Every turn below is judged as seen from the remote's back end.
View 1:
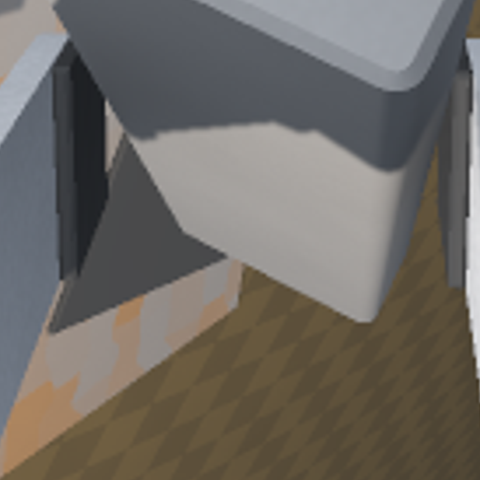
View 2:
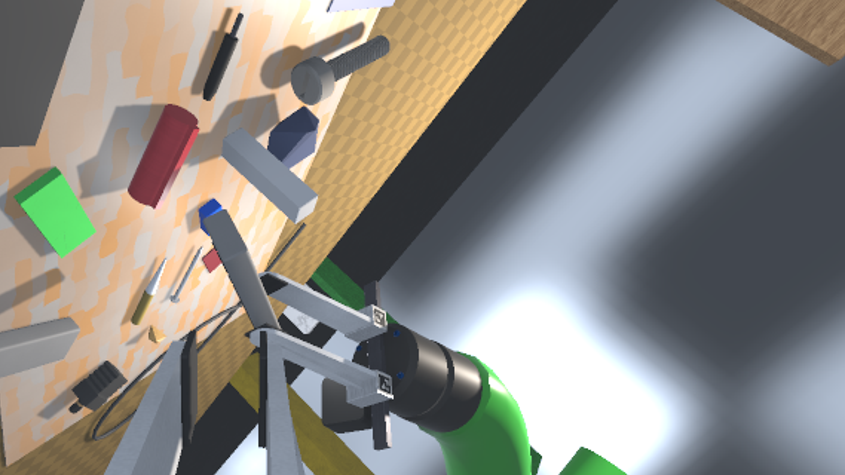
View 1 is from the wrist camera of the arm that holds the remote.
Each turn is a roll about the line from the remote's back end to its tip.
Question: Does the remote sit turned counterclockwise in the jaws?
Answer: no
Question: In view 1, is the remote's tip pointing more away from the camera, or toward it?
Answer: away
